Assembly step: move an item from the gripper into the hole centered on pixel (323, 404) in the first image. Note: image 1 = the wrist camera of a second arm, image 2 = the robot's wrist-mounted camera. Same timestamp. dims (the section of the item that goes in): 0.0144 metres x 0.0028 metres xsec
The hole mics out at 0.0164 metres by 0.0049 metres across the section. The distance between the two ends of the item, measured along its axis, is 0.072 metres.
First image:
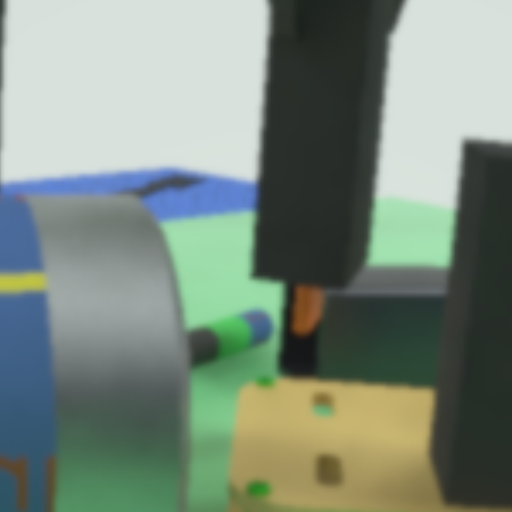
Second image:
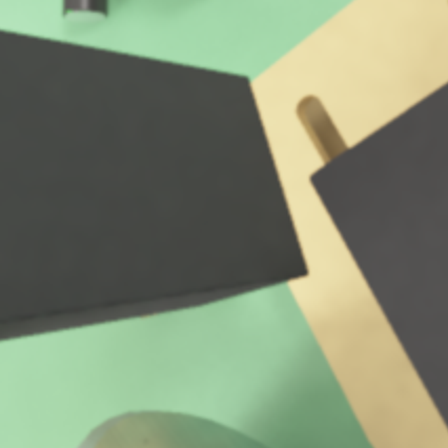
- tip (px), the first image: [307, 322]
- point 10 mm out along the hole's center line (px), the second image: [294, 131]
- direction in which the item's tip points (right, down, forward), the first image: [-0.07, 0.91, 0.42]
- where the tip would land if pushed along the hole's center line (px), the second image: [326, 199]

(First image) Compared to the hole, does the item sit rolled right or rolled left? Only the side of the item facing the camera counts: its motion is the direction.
left
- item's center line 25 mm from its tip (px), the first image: [318, 200]

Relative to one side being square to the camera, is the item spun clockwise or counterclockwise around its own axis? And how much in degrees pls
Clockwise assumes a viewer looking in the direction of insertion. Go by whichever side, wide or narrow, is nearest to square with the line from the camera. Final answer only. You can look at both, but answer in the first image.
11° clockwise
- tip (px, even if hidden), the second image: [262, 193]

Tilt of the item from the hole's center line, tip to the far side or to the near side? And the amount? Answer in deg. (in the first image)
4° to the far side

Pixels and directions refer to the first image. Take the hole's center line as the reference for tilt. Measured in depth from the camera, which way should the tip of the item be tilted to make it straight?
Toward the camera

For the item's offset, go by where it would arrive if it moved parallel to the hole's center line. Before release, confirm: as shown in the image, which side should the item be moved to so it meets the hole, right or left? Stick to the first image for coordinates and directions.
Right

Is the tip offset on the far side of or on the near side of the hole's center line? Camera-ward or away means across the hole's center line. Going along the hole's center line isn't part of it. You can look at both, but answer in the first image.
near side

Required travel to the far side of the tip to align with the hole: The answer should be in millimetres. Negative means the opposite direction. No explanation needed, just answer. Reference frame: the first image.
9.2
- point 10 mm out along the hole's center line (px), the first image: [327, 358]
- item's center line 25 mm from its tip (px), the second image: [162, 194]
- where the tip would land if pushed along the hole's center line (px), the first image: [299, 415]
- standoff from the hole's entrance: 19.6 mm
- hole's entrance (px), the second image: [325, 137]

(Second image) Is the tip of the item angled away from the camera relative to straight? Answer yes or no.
yes

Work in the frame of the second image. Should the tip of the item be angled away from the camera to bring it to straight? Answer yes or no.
no

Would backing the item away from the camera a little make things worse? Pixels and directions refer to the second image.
No

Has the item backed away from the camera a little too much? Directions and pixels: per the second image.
No
